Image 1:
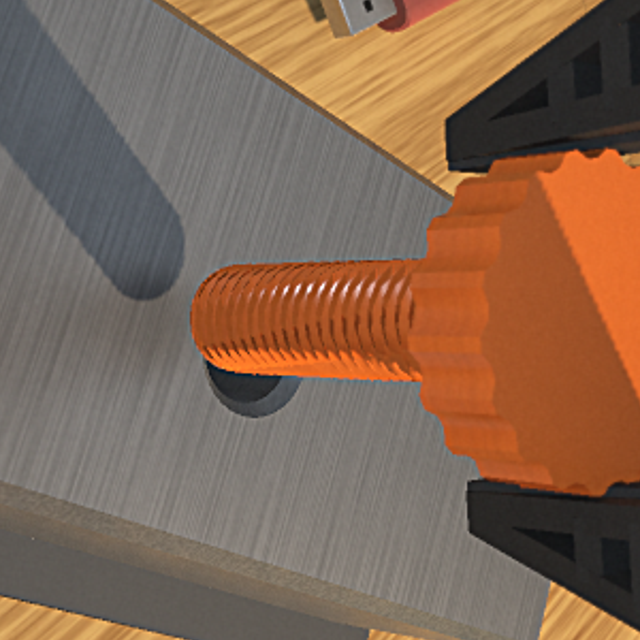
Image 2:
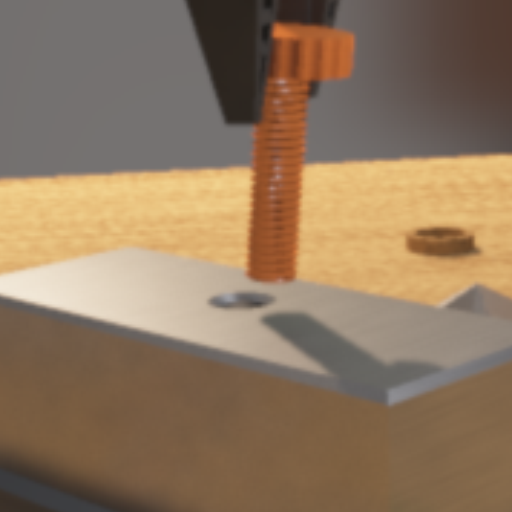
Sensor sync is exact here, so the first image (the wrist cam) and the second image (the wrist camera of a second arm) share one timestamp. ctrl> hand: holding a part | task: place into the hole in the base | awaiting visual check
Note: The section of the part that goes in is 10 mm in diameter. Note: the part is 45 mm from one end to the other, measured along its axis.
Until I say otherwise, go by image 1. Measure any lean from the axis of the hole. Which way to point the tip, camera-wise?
Toward the camera.

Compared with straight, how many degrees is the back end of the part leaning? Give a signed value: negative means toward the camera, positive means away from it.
-5°

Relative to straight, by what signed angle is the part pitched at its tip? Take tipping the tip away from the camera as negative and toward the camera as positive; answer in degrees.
-5°

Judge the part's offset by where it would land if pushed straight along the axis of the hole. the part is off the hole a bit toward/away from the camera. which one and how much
toward, 7.6 mm

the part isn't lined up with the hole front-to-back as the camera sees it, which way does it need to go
back, away from the camera

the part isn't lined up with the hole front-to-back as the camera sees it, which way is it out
forward, toward the camera

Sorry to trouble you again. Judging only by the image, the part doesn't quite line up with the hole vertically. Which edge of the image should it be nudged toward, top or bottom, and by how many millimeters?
Bottom, 3.0 mm

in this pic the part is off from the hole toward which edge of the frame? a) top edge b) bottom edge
a
